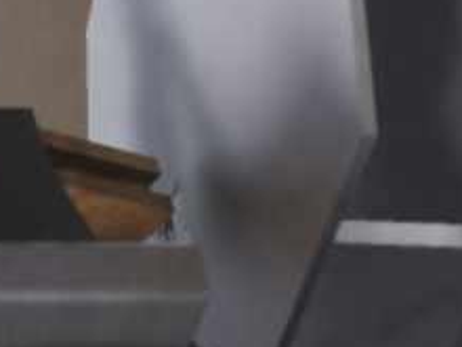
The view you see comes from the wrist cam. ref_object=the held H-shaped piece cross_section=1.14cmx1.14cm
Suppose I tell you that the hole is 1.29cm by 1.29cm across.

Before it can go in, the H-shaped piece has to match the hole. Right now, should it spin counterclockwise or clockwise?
clockwise

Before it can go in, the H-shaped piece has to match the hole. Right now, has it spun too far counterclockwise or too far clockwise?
counterclockwise

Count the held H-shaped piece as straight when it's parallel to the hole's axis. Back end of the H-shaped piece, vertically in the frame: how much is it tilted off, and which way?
9°, up

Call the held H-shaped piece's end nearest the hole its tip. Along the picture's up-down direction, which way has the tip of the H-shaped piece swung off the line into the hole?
Downward

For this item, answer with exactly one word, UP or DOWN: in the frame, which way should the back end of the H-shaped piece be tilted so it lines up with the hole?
DOWN

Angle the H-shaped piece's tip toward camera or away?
toward

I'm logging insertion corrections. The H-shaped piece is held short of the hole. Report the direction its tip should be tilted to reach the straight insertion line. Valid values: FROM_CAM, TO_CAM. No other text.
TO_CAM

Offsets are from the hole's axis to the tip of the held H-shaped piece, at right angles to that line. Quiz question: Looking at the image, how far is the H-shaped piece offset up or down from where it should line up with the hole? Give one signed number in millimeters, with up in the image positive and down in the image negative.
+4.0 mm

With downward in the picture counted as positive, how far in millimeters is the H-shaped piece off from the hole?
-4.0 mm
